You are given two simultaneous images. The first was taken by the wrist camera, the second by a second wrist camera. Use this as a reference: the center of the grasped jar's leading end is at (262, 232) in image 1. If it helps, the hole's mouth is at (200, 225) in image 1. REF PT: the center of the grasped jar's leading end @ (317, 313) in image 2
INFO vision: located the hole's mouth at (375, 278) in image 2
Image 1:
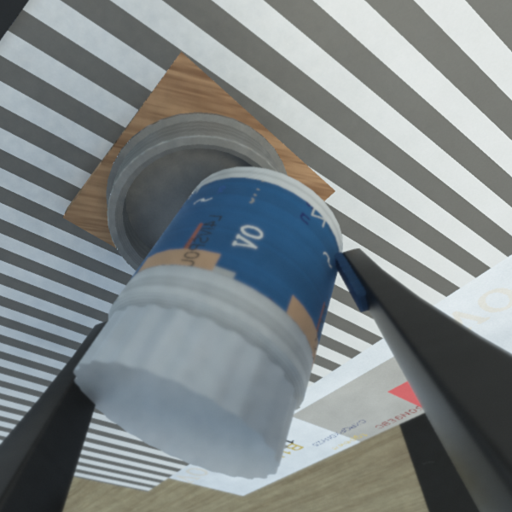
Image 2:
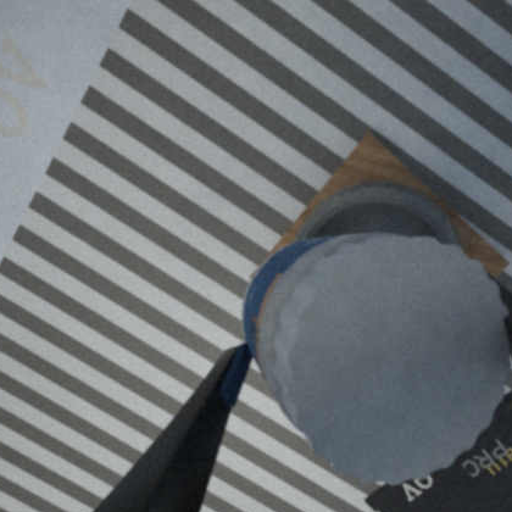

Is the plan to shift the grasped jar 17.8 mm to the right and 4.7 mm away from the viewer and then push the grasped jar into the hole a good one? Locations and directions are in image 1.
No. That move goes the wrong way. Tilt the grasped jar's back end 26 deg to the right and 6 deg toward the viewer, pivoting on its leading end. Move the grasped jar 17.8 mm to the left and 4.7 mm away from the viewer. Then guide it straight in.
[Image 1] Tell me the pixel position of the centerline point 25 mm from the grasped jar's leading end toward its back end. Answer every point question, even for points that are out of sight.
(231, 299)
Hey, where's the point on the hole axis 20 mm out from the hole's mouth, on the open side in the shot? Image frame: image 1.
(202, 264)
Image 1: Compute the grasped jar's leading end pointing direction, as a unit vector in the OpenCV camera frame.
[0.36, -0.69, 0.62]
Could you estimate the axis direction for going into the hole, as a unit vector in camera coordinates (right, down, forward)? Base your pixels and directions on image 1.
[-0.07, -0.63, 0.77]
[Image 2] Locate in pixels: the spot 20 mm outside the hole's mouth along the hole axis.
(374, 295)
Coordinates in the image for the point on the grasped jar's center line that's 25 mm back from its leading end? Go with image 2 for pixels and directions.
(345, 328)
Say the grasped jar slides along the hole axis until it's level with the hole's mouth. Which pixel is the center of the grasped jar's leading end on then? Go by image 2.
(324, 298)
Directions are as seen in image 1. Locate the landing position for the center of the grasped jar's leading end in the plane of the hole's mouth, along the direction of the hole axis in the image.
(255, 203)
